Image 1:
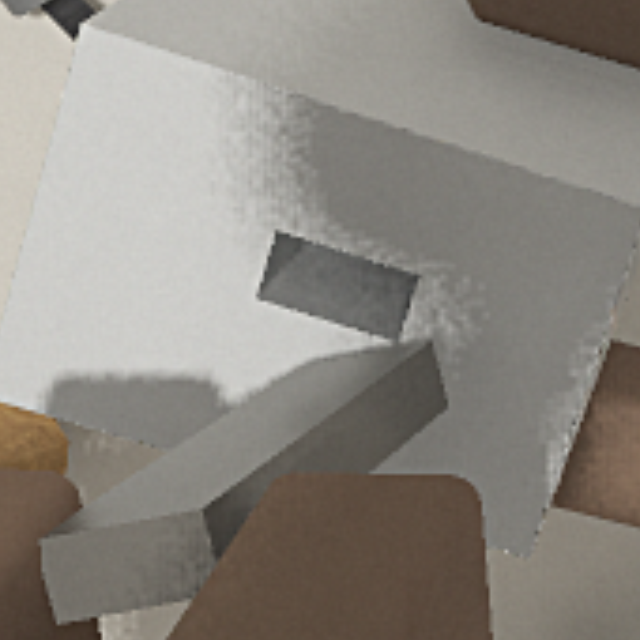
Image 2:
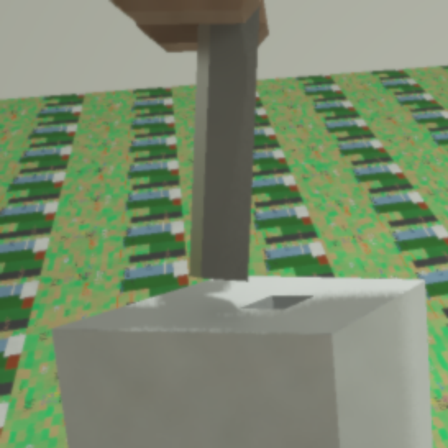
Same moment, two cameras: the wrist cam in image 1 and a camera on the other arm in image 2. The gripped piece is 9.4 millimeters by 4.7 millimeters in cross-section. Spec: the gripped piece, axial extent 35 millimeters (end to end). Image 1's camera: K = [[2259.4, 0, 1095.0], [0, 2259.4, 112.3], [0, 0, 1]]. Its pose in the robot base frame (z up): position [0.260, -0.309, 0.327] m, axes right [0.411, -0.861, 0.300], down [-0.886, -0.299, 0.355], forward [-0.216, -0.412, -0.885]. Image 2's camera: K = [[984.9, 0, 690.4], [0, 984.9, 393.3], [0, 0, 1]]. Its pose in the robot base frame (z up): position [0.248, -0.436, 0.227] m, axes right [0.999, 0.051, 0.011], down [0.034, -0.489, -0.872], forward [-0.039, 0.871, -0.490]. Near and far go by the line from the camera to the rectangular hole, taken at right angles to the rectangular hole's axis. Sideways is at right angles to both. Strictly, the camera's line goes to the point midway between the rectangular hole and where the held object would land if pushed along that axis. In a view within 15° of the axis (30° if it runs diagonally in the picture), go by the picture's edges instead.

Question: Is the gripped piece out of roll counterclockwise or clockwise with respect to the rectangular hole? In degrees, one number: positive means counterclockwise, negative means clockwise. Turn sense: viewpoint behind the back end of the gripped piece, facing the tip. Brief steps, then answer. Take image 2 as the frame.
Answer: Across its tip, its midline runs from (194, 277) to (240, 280)
Matched to the rectangular hole, that would run from (196, 277) to (239, 280)
So it's rolled about 32° counterclockwise
Answer: 32
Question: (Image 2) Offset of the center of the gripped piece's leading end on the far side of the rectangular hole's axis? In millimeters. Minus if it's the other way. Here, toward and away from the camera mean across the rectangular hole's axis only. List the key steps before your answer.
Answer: Image 2: tip at (217, 279), rectangular hole at (278, 301)
Image 1: tip at (374, 386), rectangular hole at (337, 287)
Let g be the gap along the axis, d the offset away from image 2's camera, and s the offset to the right in image 2
s ≈ -6.1 mm
In image 2 it looks 2.8 mm out along the axis: 0.99 g + 0.16 d = 2.8
In image 1 it looks 5.8 mm across the axis (right is positive): -0.76 d - 0.65 s = 5.8
Solving: g = 3.2 mm, d = -2.4 mm
Answer: -2.4
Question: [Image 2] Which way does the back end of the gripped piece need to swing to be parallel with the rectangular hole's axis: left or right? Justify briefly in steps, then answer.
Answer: Tip at (217, 279)
20 mm back along its center line: (225, 98)
If it were straight, that would be at (199, 93)
The difference has a component of 24.6 px right
At about 10.15 px/mm, that's 24.6 / 10.15 = 2.4 mm
Its back end leans asin(2.4 / 20) = 7° that way, so its tip points left
Answer: left
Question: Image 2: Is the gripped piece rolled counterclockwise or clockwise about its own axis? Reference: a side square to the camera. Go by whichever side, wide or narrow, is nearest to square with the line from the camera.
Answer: counterclockwise
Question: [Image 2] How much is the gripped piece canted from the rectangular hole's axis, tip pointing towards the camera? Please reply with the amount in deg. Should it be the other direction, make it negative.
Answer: 7
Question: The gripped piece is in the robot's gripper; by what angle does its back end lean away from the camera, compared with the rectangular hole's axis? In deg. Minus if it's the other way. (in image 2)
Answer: 7
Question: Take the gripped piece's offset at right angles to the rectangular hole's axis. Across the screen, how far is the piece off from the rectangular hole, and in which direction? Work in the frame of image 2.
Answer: 6.1 mm to the left
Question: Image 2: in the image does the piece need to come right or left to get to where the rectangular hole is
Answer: right
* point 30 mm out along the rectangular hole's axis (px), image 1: (202, 471)
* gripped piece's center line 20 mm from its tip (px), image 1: (248, 479)
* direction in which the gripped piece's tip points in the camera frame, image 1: [0.06, -0.15, 0.99]
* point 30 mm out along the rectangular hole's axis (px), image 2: (255, 32)
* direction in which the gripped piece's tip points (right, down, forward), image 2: [-0.08, 0.99, 0.09]
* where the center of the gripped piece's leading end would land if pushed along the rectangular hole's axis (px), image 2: (220, 307)
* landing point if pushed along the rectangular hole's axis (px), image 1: (385, 368)
